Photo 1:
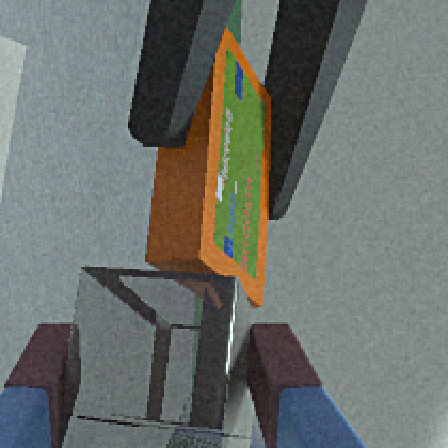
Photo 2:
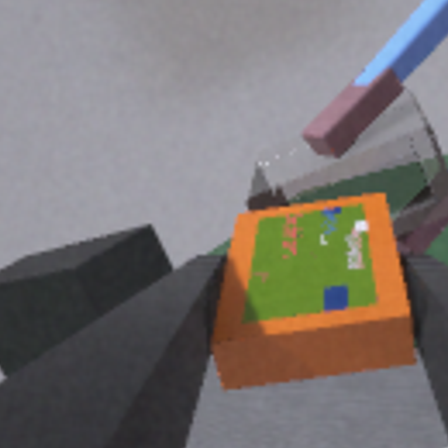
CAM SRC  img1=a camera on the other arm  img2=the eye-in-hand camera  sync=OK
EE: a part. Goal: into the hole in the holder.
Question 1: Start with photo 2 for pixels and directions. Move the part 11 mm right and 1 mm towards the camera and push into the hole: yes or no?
No. Swing the part's tail end 2.0 deg towards the camera, pivoting on its tip. Roll it 14.0 deg counterclockwise, as seen from its tail end. Then make that move, and slide it straight in.

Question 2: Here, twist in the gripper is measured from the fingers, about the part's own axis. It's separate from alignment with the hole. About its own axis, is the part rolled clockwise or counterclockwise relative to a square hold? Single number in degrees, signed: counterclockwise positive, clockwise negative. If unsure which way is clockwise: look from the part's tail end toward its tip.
+9.3
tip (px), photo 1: (209, 287)
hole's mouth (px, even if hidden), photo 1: (186, 306)
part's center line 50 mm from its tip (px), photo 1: (224, 85)
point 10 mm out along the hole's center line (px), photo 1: (192, 257)
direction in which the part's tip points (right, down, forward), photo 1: [-0.10, 0.95, -0.31]
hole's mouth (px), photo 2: (354, 205)
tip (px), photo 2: (314, 222)
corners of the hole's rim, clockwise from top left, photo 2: (274, 210), (416, 153), (434, 199), (295, 254)
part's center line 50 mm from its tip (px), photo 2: (314, 334)
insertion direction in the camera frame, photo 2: [-0.05, -0.42, 0.90]
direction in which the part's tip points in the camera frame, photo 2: [-0.04, -0.46, 0.89]
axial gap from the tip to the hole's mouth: 7 mm
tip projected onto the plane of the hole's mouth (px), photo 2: (314, 212)
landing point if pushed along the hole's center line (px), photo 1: (206, 318)

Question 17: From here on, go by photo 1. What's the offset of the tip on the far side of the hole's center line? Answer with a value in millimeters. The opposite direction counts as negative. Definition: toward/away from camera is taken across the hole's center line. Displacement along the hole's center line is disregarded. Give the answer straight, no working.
+10
